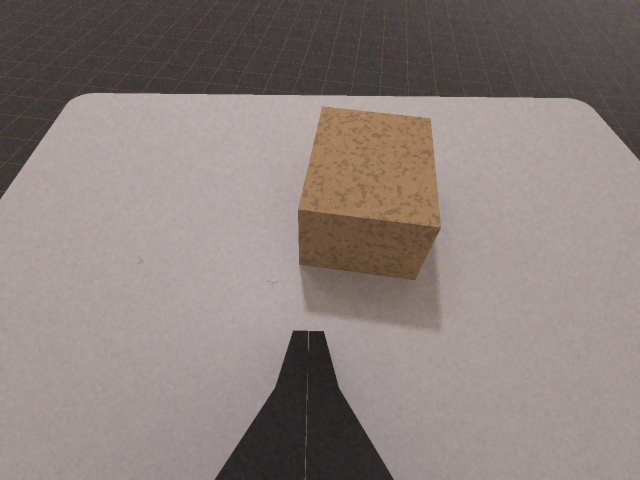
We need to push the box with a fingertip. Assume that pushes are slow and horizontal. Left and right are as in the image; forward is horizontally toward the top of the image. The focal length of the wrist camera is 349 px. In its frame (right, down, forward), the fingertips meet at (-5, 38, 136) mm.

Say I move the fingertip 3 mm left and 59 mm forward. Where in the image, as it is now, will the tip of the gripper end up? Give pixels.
(305, 222)

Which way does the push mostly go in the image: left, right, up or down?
up

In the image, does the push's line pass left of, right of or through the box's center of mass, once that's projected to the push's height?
Left of it

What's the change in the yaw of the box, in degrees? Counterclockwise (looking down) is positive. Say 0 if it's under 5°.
-21
